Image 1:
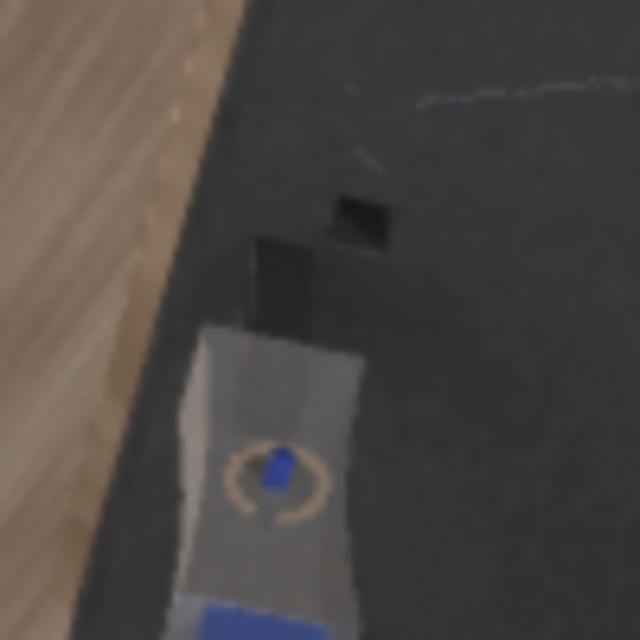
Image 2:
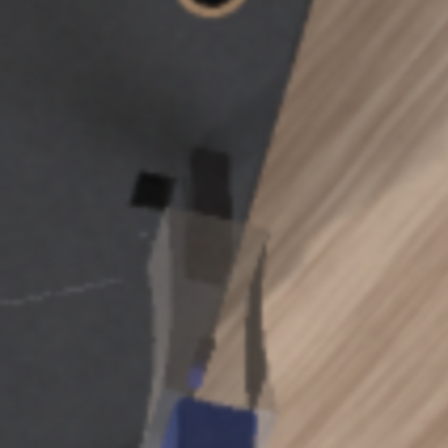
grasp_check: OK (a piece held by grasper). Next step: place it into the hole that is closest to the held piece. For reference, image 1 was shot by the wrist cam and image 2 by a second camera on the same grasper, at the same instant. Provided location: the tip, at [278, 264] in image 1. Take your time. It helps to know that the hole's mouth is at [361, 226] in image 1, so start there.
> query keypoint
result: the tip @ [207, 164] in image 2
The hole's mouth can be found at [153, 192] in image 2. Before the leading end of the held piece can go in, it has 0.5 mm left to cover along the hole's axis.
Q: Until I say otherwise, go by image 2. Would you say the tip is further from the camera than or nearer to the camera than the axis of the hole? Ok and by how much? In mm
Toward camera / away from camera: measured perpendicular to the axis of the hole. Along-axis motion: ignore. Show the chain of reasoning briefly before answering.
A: Image 2: tip at [207, 164], hole at [153, 192]
Image 1: tip at [278, 264], hole at [361, 226]
Let g be the gap along the axis, d the offset away from image 2's camera, and s the offset to the right in image 2
s ≈ 5.9 mm
In image 2 it looks -2.1 mm out along the axis: 0.47 g + 0.88 d - 0.03 s = -2.1
In image 1 it looks 3.3 mm out along the axis: 0.62 g - 0.76 d + 0.19 s = 3.3
Solving: g = 0.5 mm, d = -2.5 mm
So: 2.5 mm nearer
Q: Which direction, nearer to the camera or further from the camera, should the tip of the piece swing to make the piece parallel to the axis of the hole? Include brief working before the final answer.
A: Tip at [207, 164]
30 mm back along its center line: [208, 350]
If it were straight, that would be at [235, 319]
The difference has a component of 29.0 px further from the camera
At about 9.62 px/mm, that's 29.0 / 9.62 = 3.0 mm
Its back end leans asin(3.0 / 30) = 6° that way, so its tip points nearer to the camera
So: Further
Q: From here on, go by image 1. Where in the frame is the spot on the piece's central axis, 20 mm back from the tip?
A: [267, 439]
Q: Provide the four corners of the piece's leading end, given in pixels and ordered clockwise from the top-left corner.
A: [257, 234], [312, 247], [298, 294], [243, 281]
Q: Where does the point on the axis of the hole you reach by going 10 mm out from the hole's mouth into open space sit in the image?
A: [347, 322]
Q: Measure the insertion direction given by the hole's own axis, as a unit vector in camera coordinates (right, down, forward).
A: [0.08, -0.55, 0.83]
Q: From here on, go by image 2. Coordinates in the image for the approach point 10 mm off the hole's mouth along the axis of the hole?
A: [159, 239]
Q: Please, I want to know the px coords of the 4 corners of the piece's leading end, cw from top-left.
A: [194, 145], [230, 153], [220, 183], [184, 175]
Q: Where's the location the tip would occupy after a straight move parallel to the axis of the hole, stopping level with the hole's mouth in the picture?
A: [207, 162]
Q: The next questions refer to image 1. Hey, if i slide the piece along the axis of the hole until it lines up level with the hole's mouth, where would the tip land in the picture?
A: [278, 260]
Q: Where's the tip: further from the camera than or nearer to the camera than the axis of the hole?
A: Further
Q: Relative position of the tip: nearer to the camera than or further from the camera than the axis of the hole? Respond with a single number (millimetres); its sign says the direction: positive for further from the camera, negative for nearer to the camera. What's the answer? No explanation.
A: 3.9
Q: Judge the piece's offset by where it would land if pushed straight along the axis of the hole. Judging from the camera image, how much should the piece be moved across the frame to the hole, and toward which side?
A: 5.1 mm toward the right
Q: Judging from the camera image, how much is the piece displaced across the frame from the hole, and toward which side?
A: 5.1 mm toward the left
